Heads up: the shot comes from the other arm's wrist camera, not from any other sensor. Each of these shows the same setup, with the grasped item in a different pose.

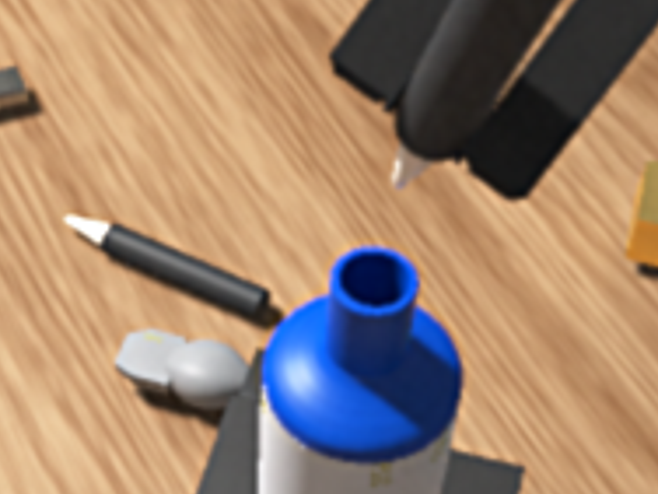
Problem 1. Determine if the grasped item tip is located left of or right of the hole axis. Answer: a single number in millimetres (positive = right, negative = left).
2
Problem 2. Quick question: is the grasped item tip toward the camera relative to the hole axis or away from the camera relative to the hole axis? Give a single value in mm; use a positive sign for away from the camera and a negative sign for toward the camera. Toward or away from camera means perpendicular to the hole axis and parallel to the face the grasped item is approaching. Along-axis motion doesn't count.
-1
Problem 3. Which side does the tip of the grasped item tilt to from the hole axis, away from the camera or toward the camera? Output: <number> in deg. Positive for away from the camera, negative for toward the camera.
14
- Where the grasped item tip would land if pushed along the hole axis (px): (385, 282)

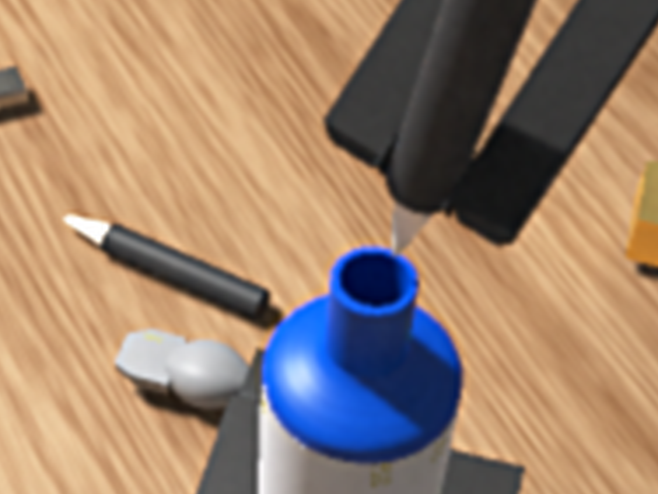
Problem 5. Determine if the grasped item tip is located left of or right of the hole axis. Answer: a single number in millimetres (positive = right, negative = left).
3
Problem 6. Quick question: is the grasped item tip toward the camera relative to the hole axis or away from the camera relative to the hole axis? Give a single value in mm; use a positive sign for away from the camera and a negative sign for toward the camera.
2
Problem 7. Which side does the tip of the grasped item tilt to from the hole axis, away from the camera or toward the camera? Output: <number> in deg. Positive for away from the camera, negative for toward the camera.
3
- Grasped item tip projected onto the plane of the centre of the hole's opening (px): (393, 272)

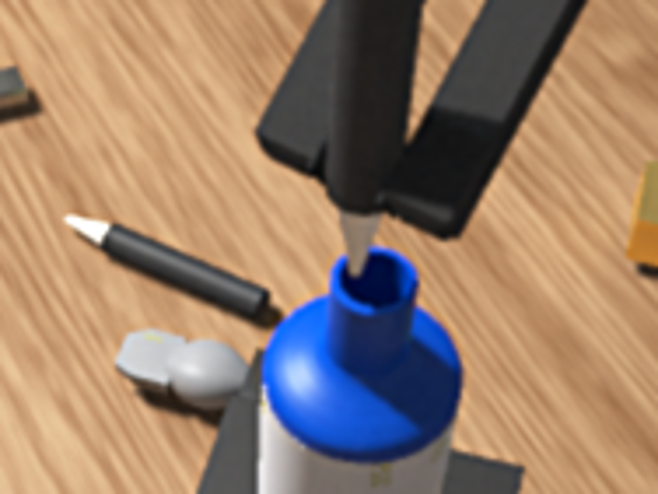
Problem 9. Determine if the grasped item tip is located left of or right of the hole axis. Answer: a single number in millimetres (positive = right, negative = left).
-4
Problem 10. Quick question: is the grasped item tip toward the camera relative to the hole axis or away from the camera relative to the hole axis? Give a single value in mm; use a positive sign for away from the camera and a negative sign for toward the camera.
-6
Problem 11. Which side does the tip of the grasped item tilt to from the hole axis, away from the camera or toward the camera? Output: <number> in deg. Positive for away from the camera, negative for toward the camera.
-4
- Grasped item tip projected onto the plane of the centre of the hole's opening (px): (351, 303)
